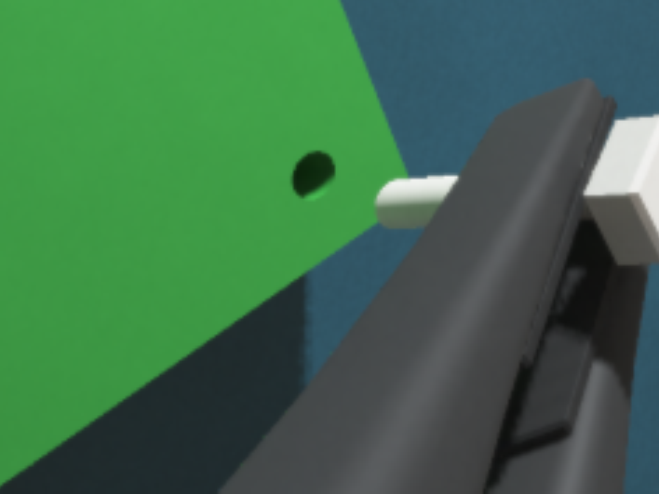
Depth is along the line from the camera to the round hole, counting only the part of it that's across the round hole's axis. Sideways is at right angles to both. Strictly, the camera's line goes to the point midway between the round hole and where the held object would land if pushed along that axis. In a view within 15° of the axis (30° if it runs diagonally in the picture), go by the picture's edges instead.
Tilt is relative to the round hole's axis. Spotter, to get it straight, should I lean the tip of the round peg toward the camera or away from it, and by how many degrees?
Toward the camera, 3.8°

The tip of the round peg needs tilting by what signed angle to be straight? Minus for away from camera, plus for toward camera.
+3.8°

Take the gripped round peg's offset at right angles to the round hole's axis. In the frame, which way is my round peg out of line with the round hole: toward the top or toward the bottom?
bottom

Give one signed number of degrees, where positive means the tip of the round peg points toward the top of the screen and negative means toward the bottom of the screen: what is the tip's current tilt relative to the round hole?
-4.5

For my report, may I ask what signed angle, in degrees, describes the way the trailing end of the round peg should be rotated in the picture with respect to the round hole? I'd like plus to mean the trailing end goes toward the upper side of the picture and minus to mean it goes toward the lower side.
-4.5°

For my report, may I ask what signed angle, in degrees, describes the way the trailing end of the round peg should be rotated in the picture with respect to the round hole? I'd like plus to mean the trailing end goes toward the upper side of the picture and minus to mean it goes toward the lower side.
-4.5°
